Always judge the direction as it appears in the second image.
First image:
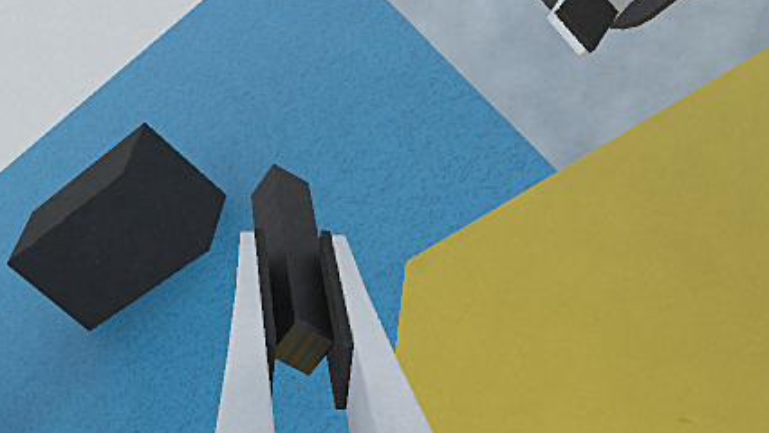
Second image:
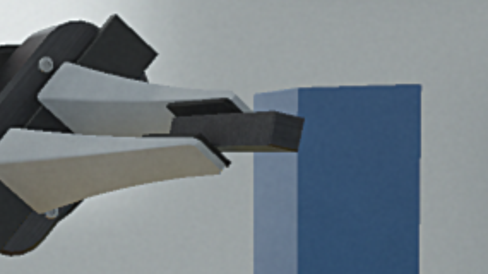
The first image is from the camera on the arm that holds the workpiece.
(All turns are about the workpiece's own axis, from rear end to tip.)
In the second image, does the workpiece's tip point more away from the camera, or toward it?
Toward
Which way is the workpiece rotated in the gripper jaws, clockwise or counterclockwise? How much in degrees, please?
Counterclockwise, 29 degrees
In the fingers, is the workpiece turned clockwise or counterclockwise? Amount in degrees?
Counterclockwise, 29 degrees
